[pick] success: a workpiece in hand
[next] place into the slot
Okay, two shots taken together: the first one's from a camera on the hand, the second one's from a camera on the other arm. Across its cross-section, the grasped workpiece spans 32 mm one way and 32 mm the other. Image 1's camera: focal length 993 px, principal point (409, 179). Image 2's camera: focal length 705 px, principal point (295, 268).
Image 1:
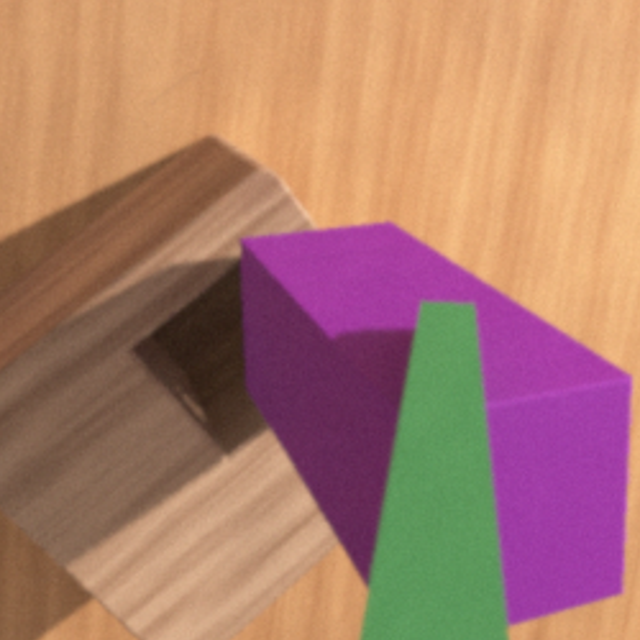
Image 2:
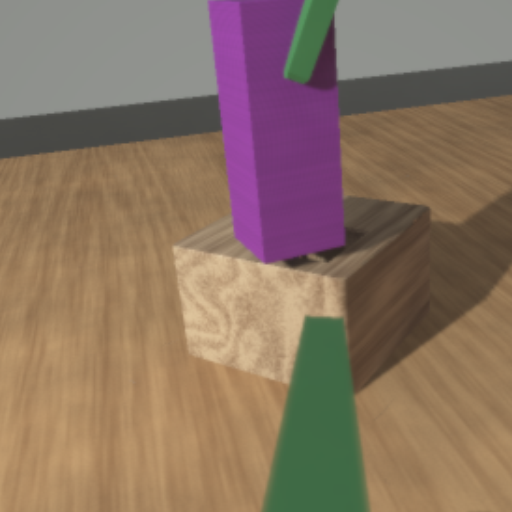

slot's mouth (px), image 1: (244, 354)
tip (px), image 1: (318, 303)
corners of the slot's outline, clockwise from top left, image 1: (131, 350), (260, 247), (347, 357), (227, 458)
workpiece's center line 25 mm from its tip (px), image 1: (359, 345)
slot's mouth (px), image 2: (311, 239)
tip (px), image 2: (288, 241)
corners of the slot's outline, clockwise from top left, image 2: (255, 248), (298, 221), (366, 231), (326, 261)
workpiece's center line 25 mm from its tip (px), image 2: (283, 178)
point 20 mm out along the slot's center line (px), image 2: (308, 192)
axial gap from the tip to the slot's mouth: 6 mm
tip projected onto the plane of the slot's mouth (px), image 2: (289, 256)
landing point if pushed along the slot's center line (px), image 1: (309, 294)
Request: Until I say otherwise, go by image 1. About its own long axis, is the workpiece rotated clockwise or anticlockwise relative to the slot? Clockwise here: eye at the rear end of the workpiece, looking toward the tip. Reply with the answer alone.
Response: clockwise
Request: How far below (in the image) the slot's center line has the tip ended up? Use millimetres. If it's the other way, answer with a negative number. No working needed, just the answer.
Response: -11
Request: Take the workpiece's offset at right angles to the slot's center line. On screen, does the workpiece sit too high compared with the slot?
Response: Yes
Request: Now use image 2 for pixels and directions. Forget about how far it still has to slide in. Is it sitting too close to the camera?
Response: Yes
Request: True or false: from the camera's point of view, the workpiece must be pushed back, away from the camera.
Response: True
